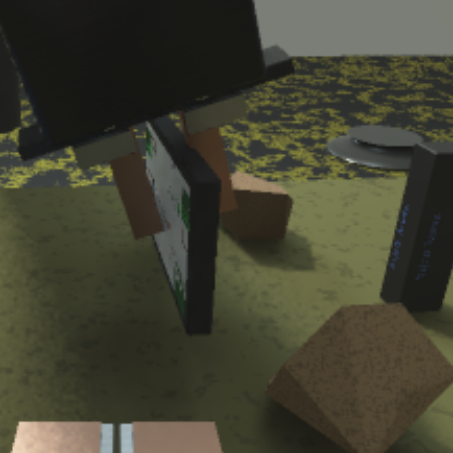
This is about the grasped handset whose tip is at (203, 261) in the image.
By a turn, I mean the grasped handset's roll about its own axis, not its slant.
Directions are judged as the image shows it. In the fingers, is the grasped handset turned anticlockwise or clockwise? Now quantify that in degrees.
18° clockwise
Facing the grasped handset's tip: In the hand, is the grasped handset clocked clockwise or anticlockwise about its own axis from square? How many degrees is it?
18° clockwise
